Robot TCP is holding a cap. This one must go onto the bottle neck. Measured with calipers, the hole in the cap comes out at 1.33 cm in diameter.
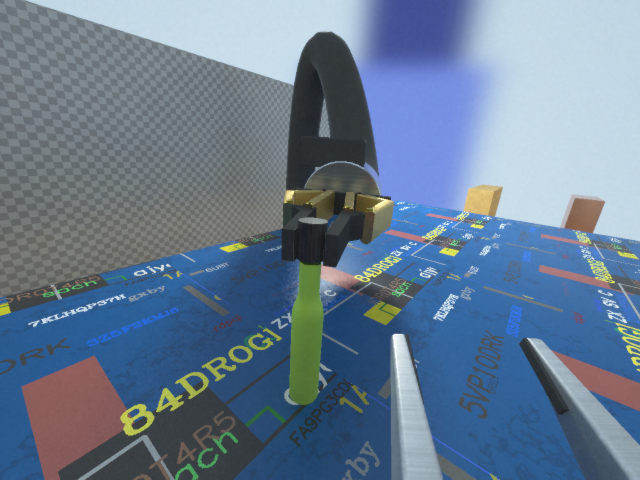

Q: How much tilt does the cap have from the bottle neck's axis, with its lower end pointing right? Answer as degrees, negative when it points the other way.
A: 0
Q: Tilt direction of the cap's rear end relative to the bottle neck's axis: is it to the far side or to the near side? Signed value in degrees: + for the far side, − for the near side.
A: 3
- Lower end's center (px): (310,258)
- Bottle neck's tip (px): (310,261)
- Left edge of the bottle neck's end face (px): (299,260)
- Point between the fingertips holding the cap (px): (308,248)
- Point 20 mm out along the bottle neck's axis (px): (312,228)
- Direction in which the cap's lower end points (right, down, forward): [-0.07, 0.96, 0.27]
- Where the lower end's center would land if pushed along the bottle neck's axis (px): (310,261)
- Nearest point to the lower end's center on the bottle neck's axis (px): (310,258)
